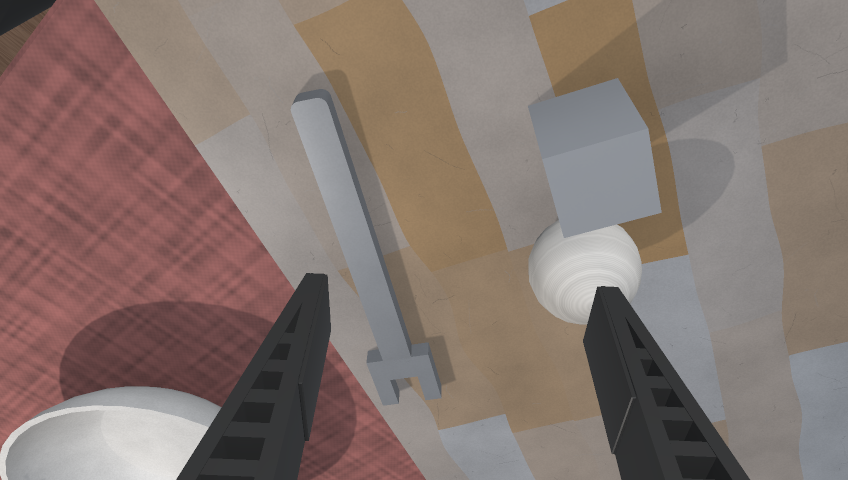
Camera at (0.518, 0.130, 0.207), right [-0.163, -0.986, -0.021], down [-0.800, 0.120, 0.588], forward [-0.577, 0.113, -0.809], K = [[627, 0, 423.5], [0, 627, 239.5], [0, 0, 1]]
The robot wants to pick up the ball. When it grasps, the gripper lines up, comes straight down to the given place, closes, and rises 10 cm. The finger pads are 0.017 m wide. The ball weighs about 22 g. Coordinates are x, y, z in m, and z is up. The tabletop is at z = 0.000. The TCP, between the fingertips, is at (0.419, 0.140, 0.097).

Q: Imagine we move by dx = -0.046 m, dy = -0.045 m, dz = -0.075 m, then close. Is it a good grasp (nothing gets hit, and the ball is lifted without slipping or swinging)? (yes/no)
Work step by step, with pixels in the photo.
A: Open fingertips: (509, 245) and (676, 252)
Their height above the table: 0.022 m
Way in: clear.
The fingers overlap it by 0.019 m from their tips.
Width at the pads: 0.039 m
Once gripped, the pads press on it about 15° from head-on.
Weight: about 22 g
Center of mass: (583, 269), 0.011 m horizontally from the middle of where it's gripped
The pads can hold that.
Answer: yes
